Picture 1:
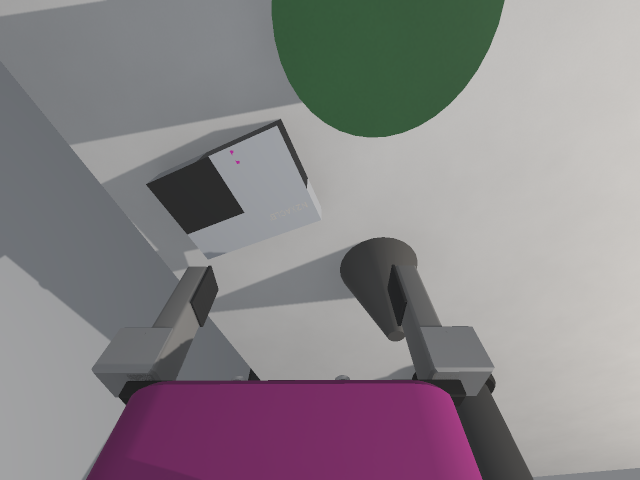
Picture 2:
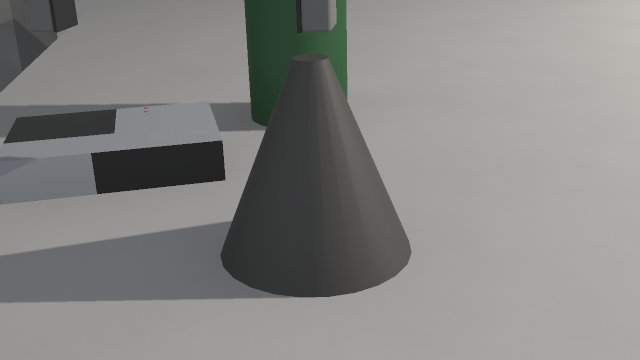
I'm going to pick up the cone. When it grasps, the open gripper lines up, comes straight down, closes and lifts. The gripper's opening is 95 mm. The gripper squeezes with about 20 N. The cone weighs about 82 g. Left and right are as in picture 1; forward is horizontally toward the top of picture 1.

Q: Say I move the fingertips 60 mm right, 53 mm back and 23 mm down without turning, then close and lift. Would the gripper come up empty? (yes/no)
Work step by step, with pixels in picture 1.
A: Open fingertips: (324, 309) and (455, 309)
Their height above the table: 44 mm
Way in: clear.
The fingers overlap it by 23 mm from their tips.
Width at the pads: 29 mm
Once gripped, the pads press on it about 20° from head-on.
Weight: about 82 g
Center of mass: (382, 285), 0 mm horizontally from the middle of where it's gripped
The pads can hold that.
Answer: no
